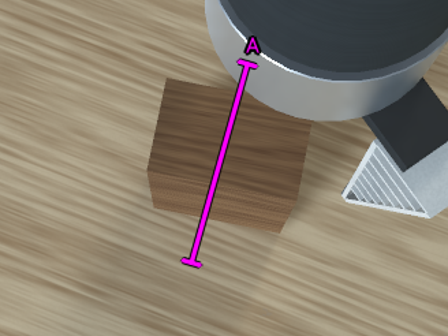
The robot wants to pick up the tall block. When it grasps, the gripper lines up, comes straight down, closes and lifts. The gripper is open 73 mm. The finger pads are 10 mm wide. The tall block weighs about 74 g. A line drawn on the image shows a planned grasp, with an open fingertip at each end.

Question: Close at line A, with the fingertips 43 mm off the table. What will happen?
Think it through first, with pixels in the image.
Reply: Open fingertips: [191, 262] and [247, 63]
Way in: clear.
The fingers overlap it by 39 mm from their tips.
Width at the pads: 31 mm
Once gripped, the pads press on it head-on.
Weight: about 74 g
Center of mass: [227, 161], 3 mm horizontally from the middle of where it's gripped
The pads can hold that.
Answer: It's held firmly, and lifts cleanly.
